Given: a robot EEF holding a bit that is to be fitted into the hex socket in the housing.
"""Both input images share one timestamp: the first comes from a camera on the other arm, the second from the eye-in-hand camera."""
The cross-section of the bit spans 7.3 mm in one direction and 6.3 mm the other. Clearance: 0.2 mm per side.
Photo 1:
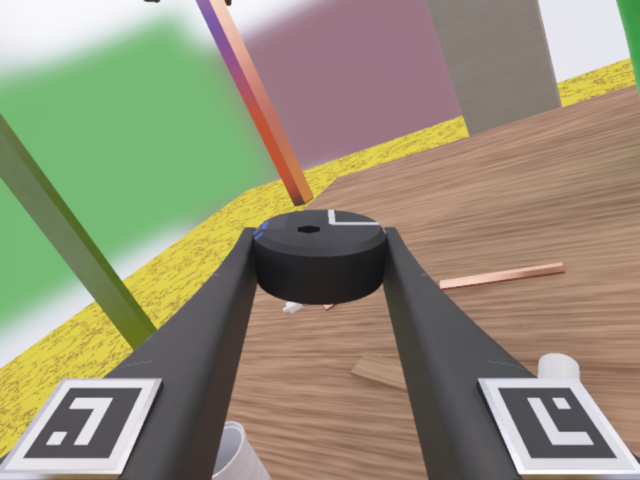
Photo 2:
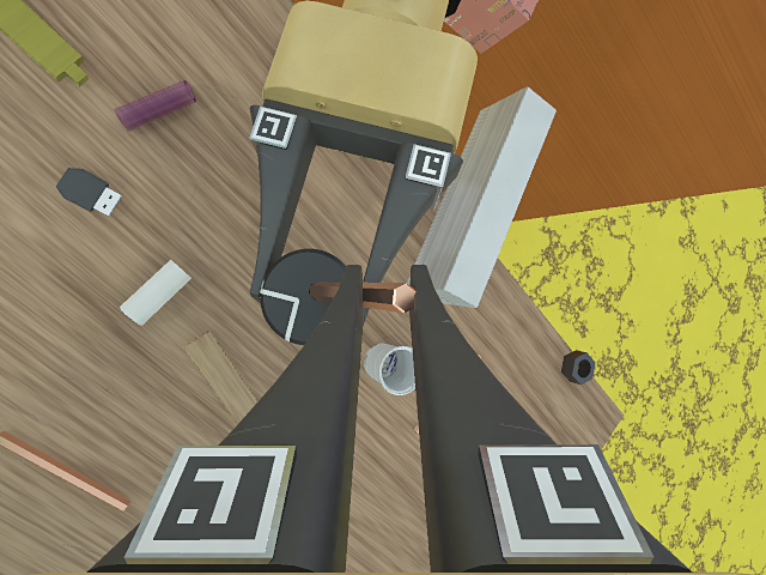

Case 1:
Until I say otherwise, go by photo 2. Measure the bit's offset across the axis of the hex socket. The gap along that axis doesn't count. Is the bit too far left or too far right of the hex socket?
right
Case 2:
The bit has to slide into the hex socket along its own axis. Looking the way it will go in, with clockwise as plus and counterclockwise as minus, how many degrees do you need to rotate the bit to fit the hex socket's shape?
+9°
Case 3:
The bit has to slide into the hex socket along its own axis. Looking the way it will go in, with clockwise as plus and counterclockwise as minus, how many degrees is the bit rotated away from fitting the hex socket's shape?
-9°
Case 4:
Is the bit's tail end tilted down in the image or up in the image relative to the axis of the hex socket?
down
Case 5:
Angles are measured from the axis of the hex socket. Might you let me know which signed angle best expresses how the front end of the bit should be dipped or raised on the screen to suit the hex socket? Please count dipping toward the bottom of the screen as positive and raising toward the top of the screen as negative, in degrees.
+4°
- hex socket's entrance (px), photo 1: (308, 229)
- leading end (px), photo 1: (304, 201)
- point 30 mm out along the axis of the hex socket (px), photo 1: (307, 125)
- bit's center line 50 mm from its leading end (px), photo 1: (221, 25)
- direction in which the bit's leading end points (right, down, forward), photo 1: [0.40, 0.85, 0.35]
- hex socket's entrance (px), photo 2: (317, 290)
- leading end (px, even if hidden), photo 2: (317, 290)
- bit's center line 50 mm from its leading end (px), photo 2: (361, 294)
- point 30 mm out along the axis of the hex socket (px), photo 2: (305, 286)
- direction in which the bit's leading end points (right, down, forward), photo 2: [-0.39, -0.02, 0.92]
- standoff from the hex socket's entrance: 9 mm
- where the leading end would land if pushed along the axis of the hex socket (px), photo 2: (320, 291)
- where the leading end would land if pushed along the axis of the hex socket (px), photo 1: (304, 229)
